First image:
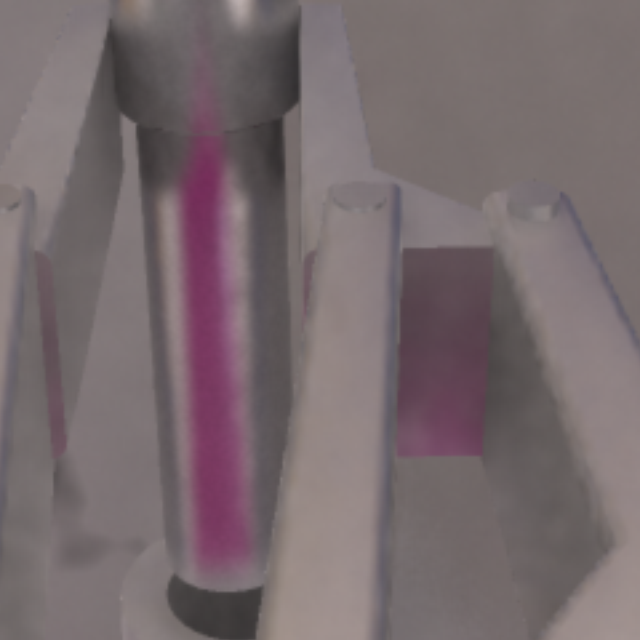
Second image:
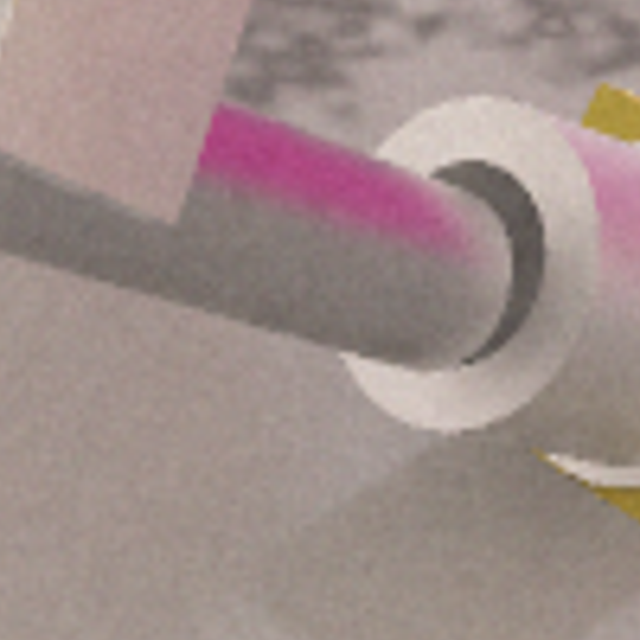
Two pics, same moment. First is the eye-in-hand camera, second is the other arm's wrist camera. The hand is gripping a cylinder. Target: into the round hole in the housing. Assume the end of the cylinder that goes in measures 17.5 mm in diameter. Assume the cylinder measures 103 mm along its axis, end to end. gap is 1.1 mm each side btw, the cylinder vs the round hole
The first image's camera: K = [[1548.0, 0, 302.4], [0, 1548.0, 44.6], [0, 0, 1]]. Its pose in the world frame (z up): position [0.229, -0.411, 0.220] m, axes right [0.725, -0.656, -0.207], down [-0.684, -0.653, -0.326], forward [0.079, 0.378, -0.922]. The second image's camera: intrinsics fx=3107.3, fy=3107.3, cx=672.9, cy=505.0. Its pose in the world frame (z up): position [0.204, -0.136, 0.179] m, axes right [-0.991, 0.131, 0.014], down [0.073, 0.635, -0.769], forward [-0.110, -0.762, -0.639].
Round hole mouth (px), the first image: [241, 589]
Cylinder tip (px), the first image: [231, 546]
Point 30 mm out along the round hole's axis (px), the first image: [239, 390]
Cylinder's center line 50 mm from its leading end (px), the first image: [214, 207]
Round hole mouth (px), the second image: [460, 263]
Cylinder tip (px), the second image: [432, 279]
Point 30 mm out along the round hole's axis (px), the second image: [249, 203]
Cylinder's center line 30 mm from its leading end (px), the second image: [226, 210]
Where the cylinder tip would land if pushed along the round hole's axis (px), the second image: [466, 288]
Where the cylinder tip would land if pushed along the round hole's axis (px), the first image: [232, 578]

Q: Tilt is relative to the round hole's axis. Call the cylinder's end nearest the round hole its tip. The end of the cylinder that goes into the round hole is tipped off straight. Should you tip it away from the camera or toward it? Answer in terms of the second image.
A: toward

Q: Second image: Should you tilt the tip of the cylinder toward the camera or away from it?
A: toward

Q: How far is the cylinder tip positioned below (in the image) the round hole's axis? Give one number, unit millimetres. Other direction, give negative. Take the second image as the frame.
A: 2

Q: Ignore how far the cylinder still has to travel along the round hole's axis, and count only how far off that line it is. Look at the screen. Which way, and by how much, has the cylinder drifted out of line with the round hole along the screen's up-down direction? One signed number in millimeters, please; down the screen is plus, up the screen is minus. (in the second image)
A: +2 mm

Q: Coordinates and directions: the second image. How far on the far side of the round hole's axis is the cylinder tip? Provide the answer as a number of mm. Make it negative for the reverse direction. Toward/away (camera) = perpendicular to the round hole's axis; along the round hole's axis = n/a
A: -1

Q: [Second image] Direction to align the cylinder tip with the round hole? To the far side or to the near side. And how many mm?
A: Far side, 1 mm

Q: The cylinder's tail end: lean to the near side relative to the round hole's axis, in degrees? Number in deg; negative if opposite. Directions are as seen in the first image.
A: 1.9

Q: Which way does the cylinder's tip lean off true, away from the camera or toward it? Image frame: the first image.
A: Away
